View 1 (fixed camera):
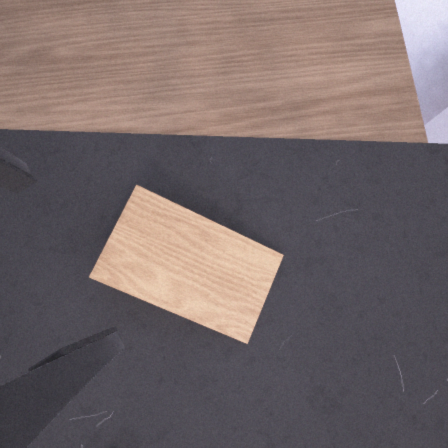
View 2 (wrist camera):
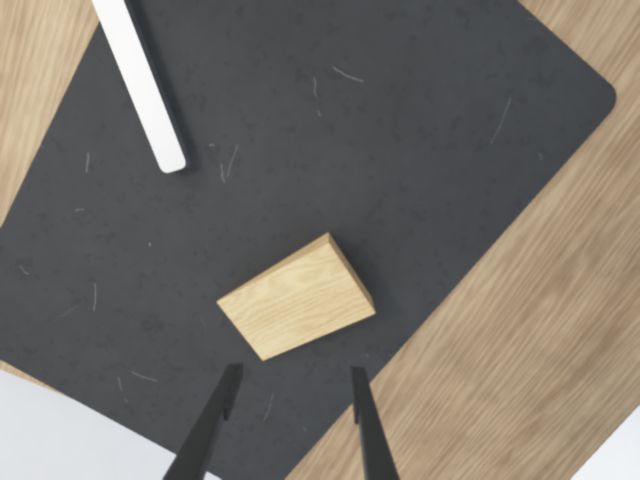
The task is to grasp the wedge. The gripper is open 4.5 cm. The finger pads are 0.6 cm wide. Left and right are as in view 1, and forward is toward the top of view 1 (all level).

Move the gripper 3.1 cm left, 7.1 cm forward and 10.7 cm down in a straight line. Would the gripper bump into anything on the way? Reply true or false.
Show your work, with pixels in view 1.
Path of the gripper's tip: (64, 257) to (112, 159)
Height above the table: 11.3 cm to 0.7 cm
After 11.0 cm, a finger hits the wedge at (132, 197).
Answer: true
